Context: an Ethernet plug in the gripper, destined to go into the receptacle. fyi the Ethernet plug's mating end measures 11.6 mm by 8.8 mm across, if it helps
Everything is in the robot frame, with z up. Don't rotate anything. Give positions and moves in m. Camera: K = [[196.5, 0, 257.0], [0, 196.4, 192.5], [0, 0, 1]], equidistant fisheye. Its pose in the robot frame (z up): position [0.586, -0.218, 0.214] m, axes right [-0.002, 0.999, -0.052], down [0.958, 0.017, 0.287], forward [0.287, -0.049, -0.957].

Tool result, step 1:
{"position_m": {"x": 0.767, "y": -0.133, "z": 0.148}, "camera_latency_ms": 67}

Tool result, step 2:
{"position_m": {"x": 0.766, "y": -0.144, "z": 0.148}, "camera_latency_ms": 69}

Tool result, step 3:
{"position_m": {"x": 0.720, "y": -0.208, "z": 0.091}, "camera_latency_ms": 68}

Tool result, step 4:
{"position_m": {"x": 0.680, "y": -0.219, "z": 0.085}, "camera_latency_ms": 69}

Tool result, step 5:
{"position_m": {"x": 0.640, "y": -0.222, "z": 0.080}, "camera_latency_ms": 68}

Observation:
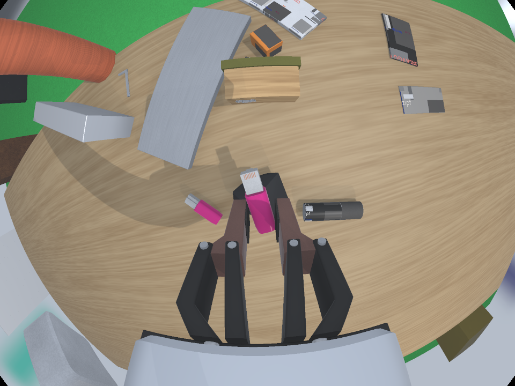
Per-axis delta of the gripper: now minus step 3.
{"x": -0.080, "y": -0.014, "z": -0.011}
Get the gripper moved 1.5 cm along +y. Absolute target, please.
{"x": 0.640, "y": -0.207, "z": 0.080}
